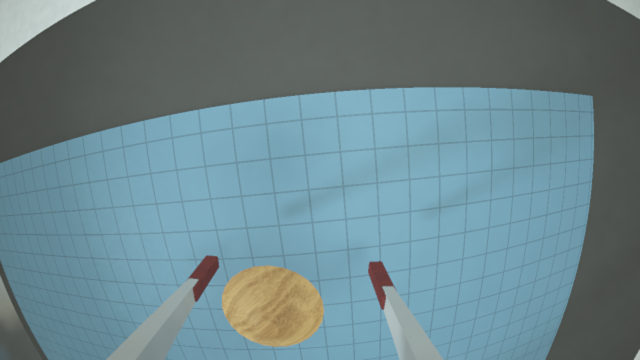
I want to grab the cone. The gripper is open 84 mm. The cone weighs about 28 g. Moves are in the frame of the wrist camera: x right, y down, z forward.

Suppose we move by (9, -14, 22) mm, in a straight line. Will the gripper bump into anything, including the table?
No

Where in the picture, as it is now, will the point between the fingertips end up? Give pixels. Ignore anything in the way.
(310, 234)

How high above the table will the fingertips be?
13 mm
